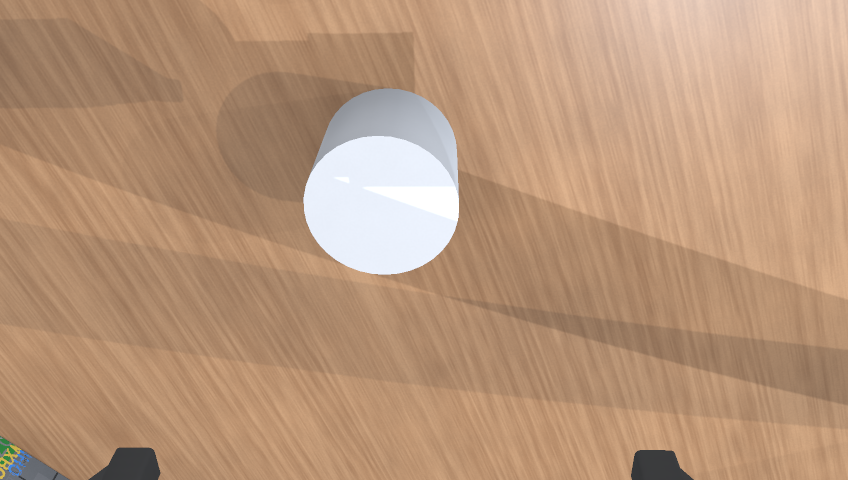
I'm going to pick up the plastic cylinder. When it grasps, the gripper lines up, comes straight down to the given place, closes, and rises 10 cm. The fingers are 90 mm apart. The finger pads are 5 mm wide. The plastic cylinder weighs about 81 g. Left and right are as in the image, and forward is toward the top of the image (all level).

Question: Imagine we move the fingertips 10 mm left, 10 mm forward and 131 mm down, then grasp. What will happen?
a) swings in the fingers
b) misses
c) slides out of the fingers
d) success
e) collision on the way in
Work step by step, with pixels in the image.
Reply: Open fingertips: (253, 146) and (520, 145)
Their height above the table: 25 mm
Way in: clear.
The fingers overlap it by 20 mm from their tips.
Width at the pads: 45 mm
Once gripped, the pads press on it about 15° from head-on.
Weight: about 81 g
Center of mass: (386, 178), 13 mm horizontally from the middle of where it's gripped
The pads can hold that.
Answer: d

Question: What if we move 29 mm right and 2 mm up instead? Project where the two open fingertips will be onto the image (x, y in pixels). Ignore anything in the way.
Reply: (307, 469) and (791, 472)

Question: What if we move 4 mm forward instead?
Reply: (154, 445) and (635, 447)

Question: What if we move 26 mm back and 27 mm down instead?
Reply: (215, 454) and (591, 456)
